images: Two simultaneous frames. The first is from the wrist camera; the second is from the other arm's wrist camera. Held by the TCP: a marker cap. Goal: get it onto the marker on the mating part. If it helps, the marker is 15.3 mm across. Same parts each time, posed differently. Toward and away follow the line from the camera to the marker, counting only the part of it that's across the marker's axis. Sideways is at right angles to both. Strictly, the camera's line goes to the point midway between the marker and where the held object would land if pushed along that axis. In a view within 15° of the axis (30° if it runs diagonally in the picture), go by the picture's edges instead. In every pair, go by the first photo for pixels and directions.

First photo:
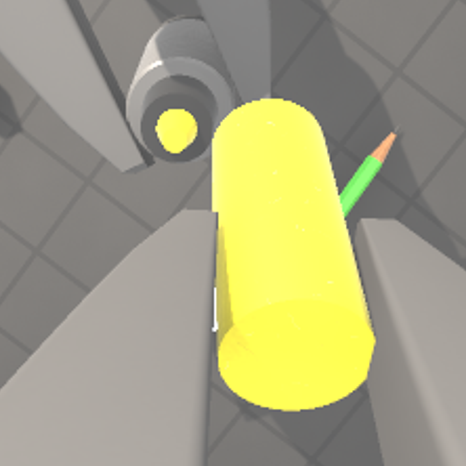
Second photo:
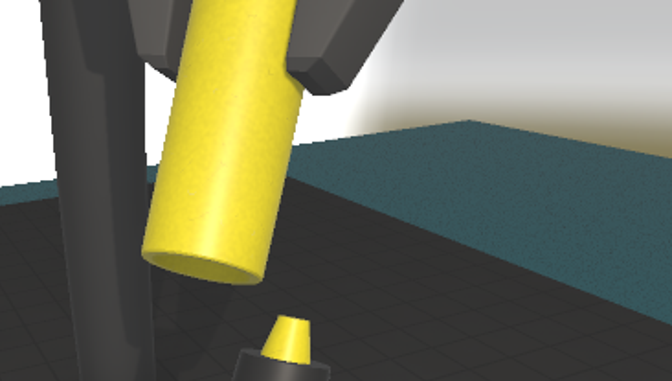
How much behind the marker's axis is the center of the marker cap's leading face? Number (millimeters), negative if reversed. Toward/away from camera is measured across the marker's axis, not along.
-1
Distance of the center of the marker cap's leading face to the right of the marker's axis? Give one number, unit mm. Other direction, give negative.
17
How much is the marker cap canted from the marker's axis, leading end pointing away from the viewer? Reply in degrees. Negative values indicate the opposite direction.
-9.0
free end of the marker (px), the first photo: x=174, y=140
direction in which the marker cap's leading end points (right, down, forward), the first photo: [0.02, -0.64, 0.77]
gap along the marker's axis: 5 mm

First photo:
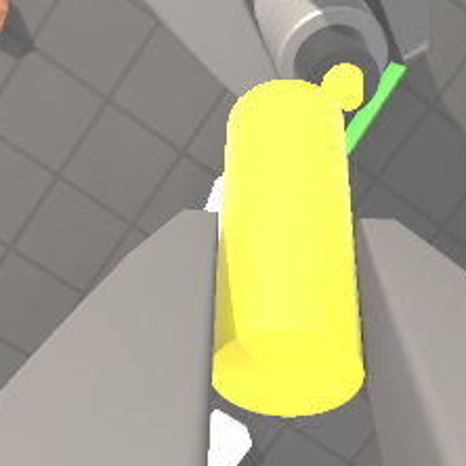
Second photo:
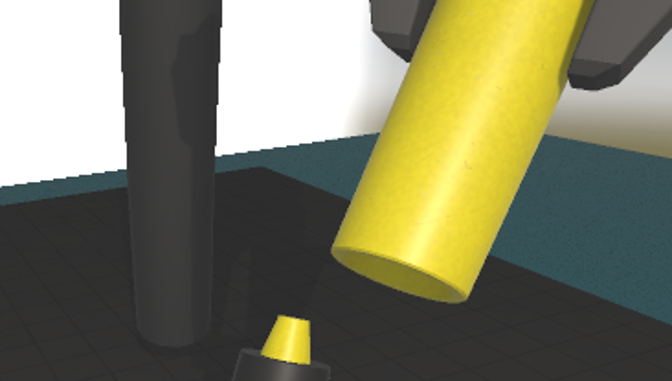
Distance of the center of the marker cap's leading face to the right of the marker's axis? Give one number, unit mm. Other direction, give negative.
-12
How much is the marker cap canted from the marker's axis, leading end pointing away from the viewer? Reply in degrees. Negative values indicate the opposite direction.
-5.3
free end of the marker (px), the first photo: x=350, y=98
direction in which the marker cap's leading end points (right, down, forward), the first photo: [0.09, -0.75, 0.65]
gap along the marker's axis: 8 mm

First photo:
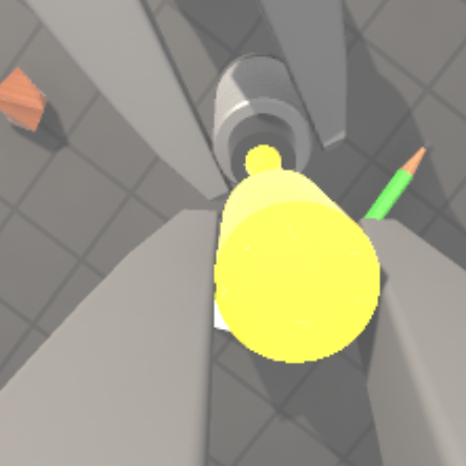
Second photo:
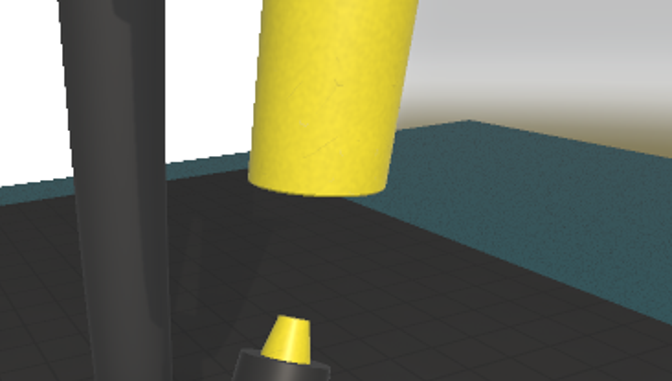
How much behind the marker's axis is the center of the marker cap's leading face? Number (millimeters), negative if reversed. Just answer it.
2
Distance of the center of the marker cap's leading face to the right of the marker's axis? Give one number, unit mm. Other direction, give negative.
1
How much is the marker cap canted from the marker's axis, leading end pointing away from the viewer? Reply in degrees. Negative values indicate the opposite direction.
18.6
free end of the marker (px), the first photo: x=264, y=174
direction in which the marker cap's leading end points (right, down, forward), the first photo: [0.08, -0.21, 0.97]
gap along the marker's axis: 19 mm
